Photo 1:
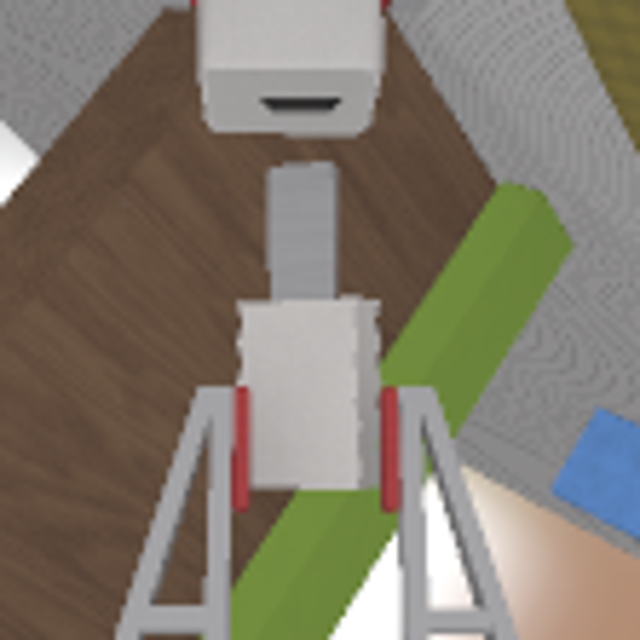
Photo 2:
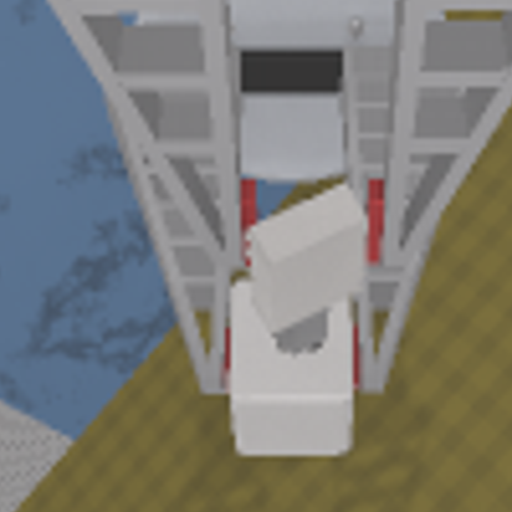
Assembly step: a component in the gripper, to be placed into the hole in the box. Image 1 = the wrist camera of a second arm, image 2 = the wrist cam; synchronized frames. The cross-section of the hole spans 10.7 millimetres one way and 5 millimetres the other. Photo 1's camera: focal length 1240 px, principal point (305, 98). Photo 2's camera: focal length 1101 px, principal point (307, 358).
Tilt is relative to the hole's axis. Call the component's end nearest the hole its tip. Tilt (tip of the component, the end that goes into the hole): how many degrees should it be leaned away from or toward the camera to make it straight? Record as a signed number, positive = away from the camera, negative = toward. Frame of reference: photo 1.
6.4°

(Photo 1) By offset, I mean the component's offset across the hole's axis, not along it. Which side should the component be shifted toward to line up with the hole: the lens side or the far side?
the lens side

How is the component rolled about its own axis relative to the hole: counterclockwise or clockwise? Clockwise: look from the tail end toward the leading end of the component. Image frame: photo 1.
Counterclockwise

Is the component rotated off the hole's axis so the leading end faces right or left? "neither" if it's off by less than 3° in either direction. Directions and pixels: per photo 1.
neither

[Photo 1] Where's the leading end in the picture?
(307, 166)

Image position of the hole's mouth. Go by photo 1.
(301, 105)

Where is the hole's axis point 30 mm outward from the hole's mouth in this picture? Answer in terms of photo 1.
(300, 339)

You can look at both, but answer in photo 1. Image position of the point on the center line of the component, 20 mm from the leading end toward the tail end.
(308, 321)

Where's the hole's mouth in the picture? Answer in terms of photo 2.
(299, 337)

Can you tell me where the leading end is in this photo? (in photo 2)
(304, 339)

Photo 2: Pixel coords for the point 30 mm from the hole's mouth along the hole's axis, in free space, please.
(298, 240)

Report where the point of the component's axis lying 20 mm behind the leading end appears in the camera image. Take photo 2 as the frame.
(306, 287)

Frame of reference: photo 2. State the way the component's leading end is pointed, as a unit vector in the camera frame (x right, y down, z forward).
[-0.02, 0.40, 0.92]

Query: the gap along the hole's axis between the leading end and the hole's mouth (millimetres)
6.8

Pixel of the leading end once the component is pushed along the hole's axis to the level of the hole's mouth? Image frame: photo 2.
(305, 359)

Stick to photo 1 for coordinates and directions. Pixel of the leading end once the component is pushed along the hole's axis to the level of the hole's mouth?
(307, 117)

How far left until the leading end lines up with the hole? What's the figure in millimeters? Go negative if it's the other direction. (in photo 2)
0.9
